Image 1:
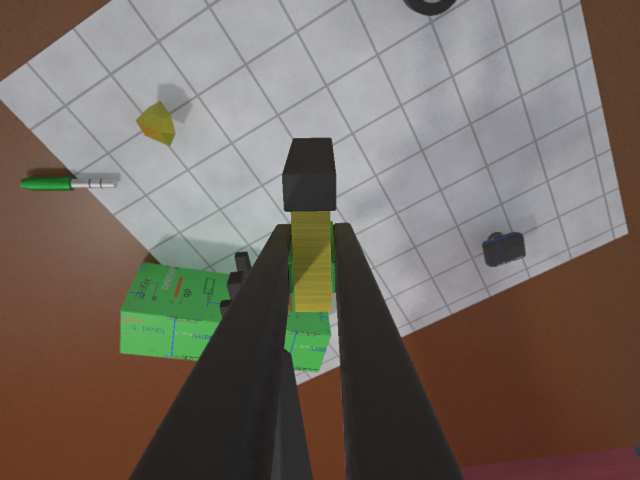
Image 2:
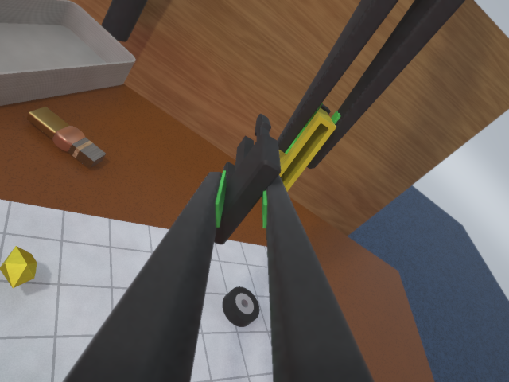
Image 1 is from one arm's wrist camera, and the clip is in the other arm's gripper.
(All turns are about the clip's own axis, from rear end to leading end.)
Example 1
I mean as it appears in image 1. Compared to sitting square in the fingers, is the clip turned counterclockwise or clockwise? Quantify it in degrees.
Counterclockwise, 32°
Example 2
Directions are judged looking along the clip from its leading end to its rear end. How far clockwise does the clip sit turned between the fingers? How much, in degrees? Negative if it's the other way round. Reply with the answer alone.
-32
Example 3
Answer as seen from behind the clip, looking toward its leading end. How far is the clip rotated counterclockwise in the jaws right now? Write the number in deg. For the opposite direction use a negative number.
-32
